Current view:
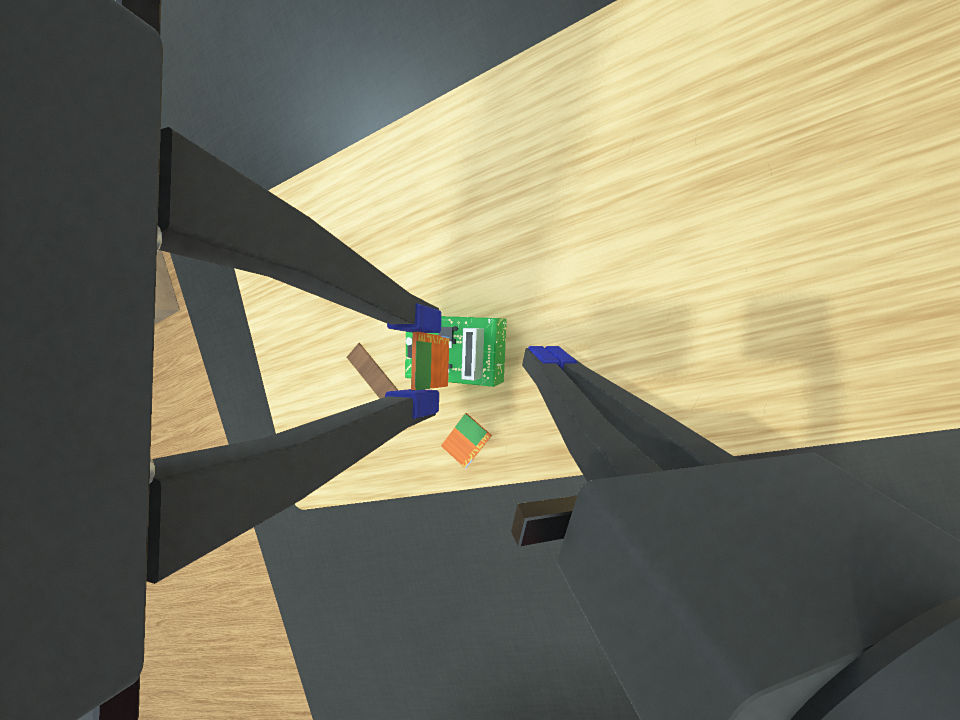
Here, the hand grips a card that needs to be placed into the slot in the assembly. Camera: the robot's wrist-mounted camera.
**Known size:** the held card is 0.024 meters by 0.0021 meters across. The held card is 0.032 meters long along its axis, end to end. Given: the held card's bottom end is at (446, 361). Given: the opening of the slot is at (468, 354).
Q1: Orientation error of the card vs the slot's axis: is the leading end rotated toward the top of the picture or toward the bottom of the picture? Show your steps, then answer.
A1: Leading end at (446, 361)
30 mm back along its center line: (416, 361)
If it were straight, that would be at (416, 368)
The difference has a component of 7.1 px toward the top of the picture
At about 2.42 px/mm, that's 7.1 / 2.42 = 2.9 mm
Its back end leans asin(2.9 / 30) = 6° that way, so its leading end points toward the bottom of the picture
Answer: Down
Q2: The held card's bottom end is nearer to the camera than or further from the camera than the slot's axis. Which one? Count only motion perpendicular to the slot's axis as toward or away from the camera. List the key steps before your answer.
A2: Leading end at (446, 361), slot at (468, 354)
Gap along the axis ≈ 39.7 mm
Pushed straight in, it lands at (475, 355)
Its miss has a component of 6.8 px nearer to the camera
Scale that way ≈ 1.59 px/mm
Offset = 6.8 / 1.59 = 4.3 mm
Answer: Nearer
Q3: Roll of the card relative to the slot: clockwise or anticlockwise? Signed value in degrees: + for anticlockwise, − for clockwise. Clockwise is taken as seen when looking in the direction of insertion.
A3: 3
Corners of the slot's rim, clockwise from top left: (466, 331), (472, 332), (471, 376), (464, 376)
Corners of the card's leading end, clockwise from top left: (445, 337), (449, 337), (448, 386), (444, 386)
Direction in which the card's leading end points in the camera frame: [0.34, 0.02, 0.94]
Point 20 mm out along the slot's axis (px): (454, 357)
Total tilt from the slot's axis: 6°
